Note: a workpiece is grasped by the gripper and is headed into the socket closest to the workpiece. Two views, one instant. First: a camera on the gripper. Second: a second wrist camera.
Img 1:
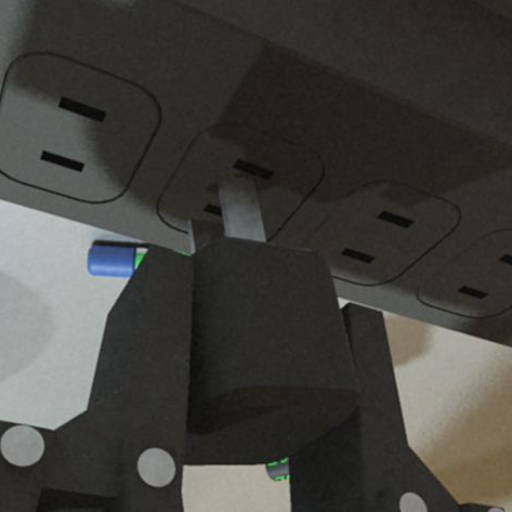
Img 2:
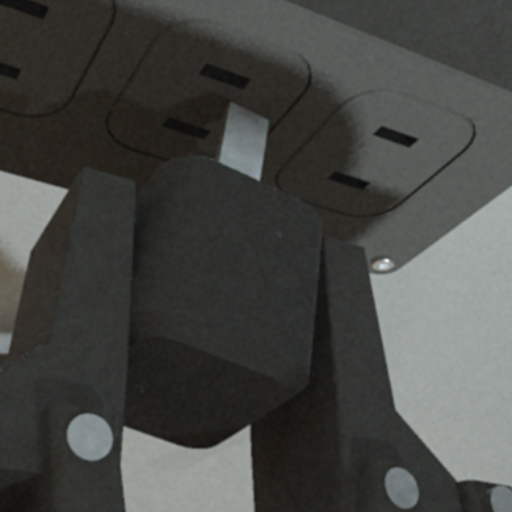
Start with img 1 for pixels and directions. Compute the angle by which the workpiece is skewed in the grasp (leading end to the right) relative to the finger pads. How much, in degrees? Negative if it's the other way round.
-10
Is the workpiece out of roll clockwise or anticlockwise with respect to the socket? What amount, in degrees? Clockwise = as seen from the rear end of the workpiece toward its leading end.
0°
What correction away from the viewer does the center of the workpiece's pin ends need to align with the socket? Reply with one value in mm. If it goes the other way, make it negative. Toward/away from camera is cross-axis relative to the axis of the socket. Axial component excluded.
+2.6
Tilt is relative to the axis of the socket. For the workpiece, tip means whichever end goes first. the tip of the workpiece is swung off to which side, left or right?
left
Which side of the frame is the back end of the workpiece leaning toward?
Right
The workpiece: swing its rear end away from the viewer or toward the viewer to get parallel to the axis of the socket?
toward
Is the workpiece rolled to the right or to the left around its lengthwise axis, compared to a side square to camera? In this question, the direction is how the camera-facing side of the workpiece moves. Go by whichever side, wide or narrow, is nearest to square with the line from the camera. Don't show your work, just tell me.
right
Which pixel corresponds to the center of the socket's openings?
(237, 192)
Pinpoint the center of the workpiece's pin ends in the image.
(219, 200)
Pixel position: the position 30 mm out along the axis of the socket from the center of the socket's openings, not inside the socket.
(236, 335)
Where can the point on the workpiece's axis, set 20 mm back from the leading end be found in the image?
(236, 300)
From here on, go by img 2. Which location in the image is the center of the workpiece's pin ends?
(226, 137)
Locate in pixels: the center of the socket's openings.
(205, 103)
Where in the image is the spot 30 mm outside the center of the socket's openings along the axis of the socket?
(206, 277)
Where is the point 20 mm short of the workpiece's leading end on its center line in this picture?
(207, 243)
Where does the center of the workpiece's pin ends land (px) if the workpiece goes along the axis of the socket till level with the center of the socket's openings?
(226, 115)
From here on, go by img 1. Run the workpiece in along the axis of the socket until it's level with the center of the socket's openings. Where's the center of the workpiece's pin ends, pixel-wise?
(219, 181)
